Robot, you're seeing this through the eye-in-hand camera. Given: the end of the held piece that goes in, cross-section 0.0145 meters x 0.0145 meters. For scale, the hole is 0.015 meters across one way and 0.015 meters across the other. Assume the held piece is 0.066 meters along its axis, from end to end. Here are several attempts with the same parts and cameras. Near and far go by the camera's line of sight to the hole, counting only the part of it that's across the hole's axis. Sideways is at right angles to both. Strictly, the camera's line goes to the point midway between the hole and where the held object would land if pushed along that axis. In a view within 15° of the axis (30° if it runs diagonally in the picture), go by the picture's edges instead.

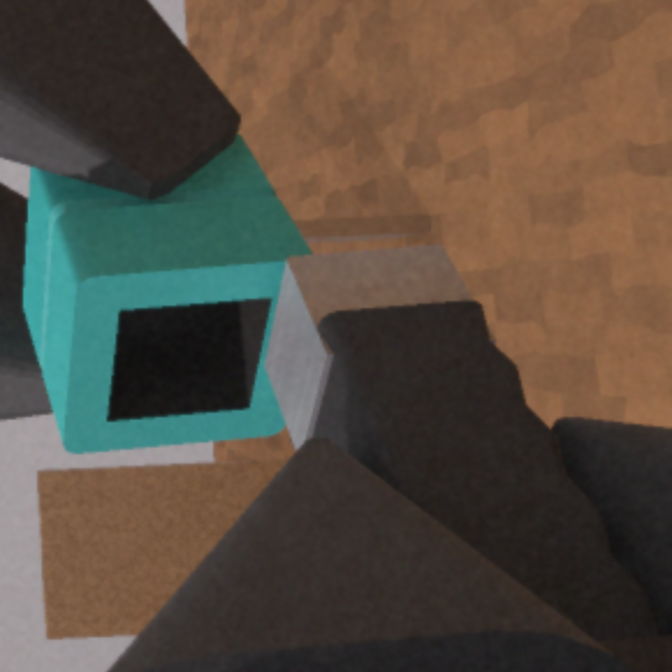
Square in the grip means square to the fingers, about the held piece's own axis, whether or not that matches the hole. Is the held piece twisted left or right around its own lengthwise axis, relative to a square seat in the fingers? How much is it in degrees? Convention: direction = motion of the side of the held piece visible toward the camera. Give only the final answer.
0°

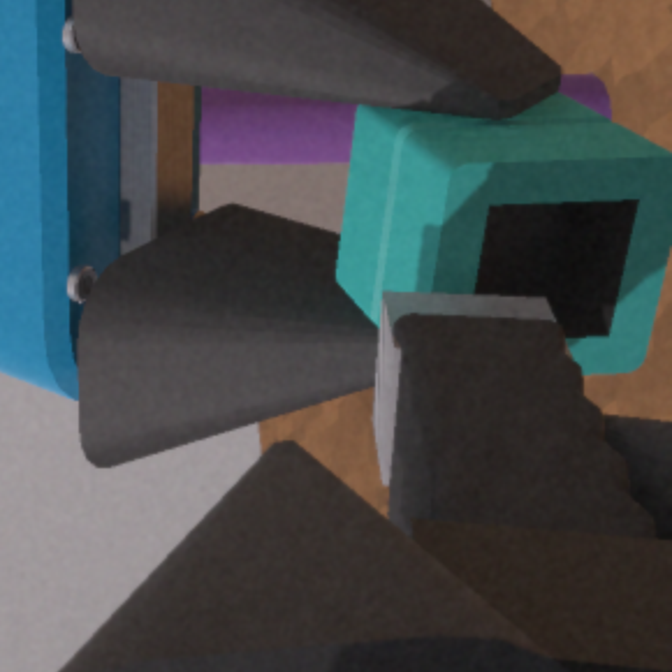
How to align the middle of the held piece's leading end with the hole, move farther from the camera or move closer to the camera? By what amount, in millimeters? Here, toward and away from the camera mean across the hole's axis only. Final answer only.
Farther, 2 mm
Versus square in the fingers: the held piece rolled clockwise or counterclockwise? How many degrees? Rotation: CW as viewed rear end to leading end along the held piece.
0°

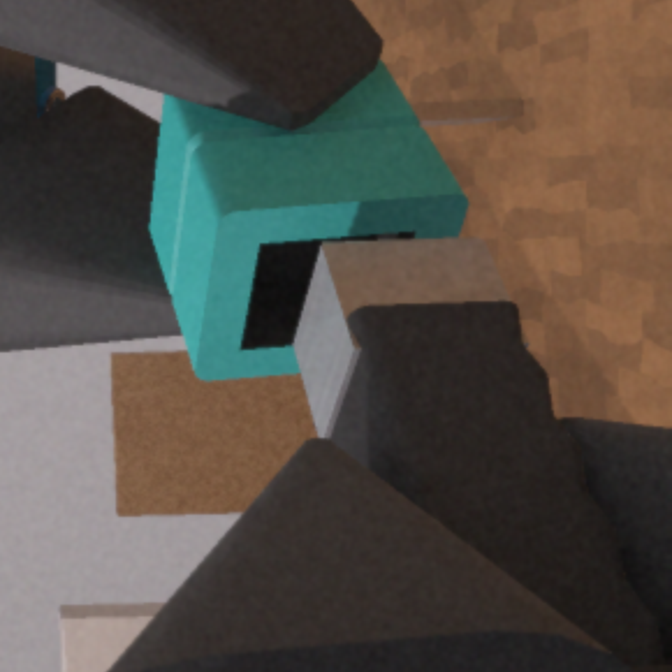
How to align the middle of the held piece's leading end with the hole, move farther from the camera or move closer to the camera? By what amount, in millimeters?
Farther, 2 mm
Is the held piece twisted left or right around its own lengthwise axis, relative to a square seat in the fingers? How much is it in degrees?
0°

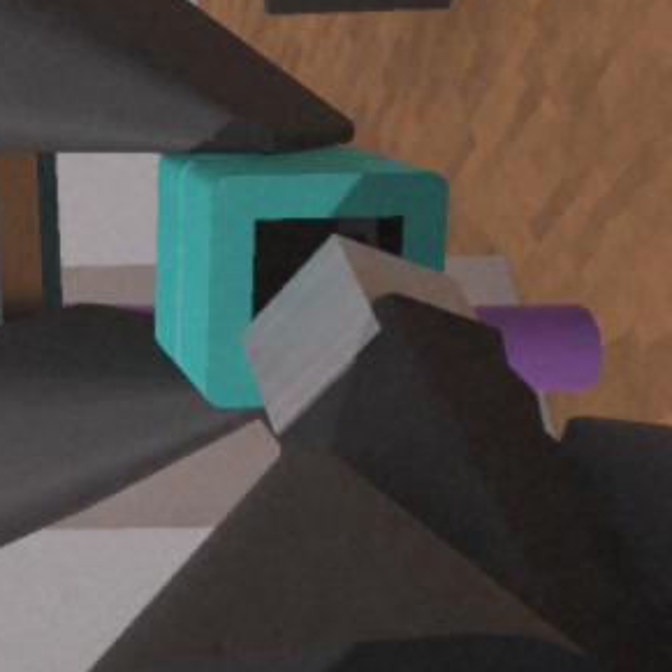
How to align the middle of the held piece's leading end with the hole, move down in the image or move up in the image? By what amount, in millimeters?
0 mm
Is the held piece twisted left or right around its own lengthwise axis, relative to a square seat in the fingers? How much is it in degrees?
Right, 29°

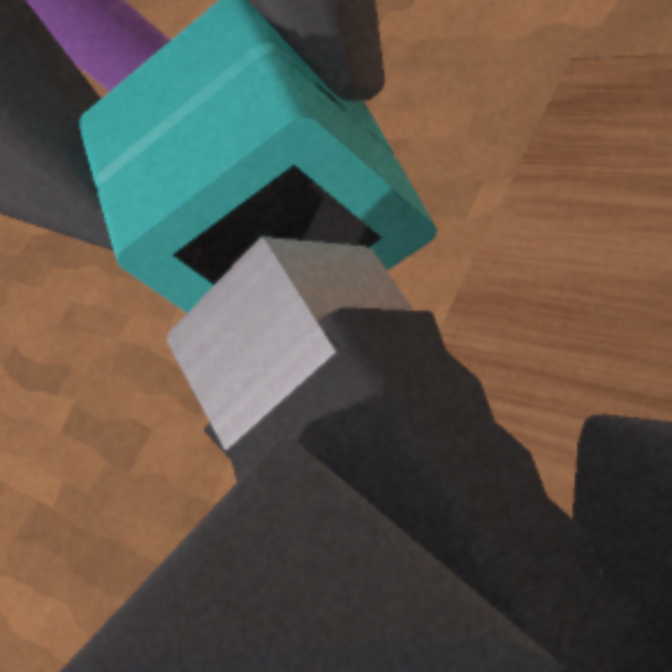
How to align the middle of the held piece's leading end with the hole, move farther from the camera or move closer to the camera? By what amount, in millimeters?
Farther, 4 mm
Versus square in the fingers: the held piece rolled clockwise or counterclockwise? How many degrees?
Clockwise, 31°

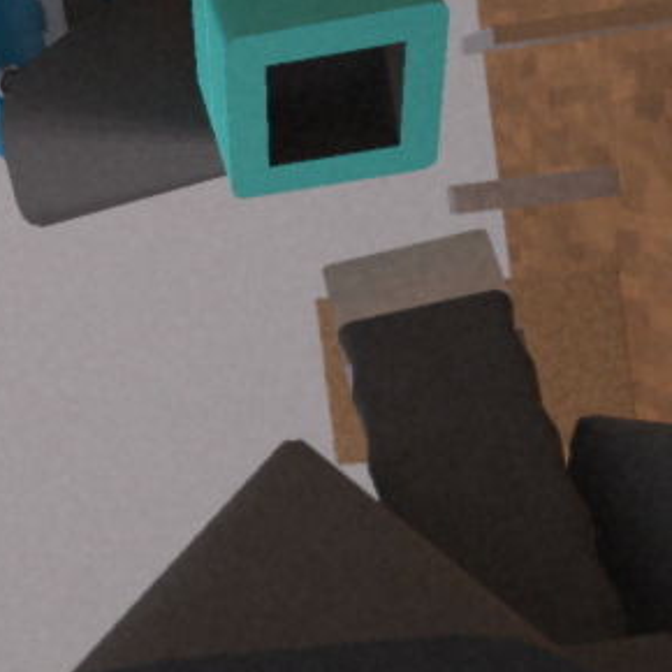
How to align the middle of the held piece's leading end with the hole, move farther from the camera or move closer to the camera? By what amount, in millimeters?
0 mm
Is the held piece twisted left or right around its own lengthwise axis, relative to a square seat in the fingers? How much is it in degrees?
Left, 22°
